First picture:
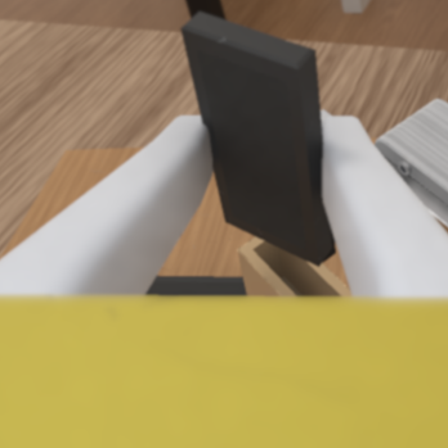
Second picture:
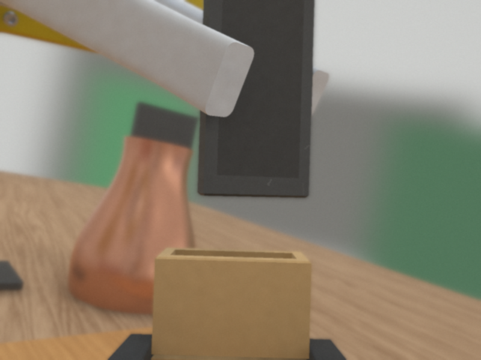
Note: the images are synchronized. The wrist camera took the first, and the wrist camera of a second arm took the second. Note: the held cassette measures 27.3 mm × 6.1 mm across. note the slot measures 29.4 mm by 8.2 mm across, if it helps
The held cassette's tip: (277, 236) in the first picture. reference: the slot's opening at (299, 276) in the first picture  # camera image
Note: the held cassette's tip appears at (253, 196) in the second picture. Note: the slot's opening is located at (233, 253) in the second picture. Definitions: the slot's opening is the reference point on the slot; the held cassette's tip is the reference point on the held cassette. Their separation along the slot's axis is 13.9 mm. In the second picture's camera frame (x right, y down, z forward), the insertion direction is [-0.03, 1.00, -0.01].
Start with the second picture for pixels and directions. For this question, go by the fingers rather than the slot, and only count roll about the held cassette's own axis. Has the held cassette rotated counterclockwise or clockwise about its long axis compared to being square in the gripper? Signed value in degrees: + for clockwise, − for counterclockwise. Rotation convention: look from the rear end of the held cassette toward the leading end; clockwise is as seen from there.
31
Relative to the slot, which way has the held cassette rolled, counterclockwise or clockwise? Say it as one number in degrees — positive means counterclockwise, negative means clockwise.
19
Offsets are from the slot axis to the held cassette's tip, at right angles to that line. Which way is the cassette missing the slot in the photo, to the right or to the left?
It's missing it to the right.
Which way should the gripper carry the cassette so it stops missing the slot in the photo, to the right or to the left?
It should carry it to the left.
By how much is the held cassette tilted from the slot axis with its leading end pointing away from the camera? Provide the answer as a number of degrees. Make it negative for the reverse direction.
0
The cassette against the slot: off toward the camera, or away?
away
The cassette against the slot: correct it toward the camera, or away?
toward the camera
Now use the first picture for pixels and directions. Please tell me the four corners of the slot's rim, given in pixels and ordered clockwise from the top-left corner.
(252, 249), (276, 232), (350, 304), (324, 325)
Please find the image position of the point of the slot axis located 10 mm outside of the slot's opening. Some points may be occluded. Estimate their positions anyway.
(296, 253)
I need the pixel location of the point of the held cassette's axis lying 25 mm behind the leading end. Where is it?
(266, 168)
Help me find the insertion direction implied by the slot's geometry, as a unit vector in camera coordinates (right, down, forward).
[0.07, 0.76, 0.65]
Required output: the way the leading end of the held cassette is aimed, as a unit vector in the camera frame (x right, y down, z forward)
[0.07, 0.76, 0.65]
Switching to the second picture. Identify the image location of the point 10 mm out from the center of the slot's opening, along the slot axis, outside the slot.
(235, 212)
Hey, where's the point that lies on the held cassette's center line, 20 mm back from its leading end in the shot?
(256, 116)
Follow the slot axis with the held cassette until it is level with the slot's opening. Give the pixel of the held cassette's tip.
(252, 253)
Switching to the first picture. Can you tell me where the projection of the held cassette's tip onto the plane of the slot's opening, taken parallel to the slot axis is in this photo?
(282, 269)
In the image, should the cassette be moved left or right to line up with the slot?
Right
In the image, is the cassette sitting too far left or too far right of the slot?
Left
